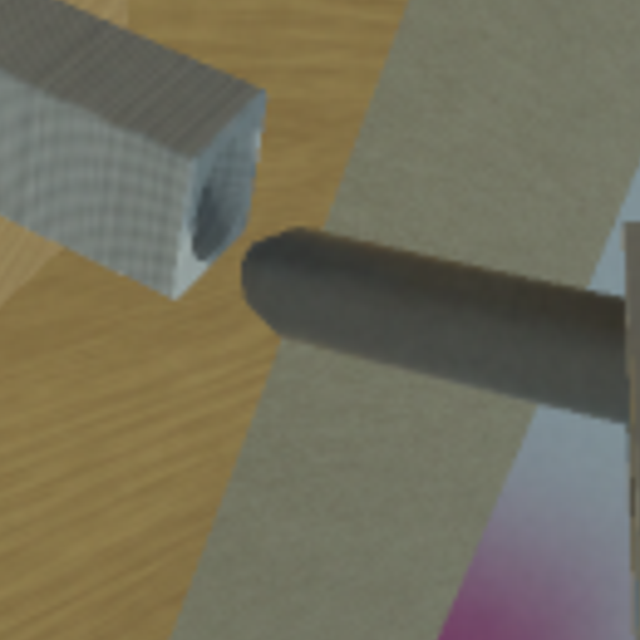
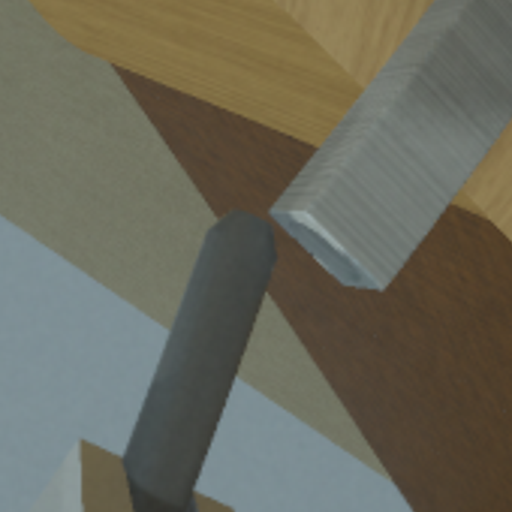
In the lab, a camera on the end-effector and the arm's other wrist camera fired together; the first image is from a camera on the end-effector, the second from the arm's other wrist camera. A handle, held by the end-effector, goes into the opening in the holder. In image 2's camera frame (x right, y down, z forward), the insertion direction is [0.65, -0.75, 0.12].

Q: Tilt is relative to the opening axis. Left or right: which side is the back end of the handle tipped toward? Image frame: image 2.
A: Right
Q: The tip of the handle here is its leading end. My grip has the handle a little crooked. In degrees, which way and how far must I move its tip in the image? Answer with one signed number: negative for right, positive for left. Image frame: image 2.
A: -19°
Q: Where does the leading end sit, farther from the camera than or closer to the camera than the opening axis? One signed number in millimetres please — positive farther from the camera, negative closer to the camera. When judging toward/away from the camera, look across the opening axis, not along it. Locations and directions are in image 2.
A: 0.2
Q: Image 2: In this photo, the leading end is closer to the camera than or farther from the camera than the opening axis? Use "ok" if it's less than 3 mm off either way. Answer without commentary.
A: ok
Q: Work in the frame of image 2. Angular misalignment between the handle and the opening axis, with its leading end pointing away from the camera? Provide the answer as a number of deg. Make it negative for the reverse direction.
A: 0
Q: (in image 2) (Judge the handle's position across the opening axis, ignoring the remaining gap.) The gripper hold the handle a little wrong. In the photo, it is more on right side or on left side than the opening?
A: Left side
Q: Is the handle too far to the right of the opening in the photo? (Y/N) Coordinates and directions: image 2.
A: N
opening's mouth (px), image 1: (223, 196)
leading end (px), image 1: (257, 274)
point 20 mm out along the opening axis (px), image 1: (430, 288)
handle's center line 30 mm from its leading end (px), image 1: (551, 344)
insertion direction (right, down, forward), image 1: [-0.90, -0.34, 0.28]
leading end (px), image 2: (251, 218)
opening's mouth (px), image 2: (324, 251)
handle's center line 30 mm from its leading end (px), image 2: (175, 428)
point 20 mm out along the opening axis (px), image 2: (232, 366)
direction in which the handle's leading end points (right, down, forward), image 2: [0.36, -0.91, 0.19]
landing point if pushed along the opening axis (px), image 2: (263, 203)
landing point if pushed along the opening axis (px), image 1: (230, 261)
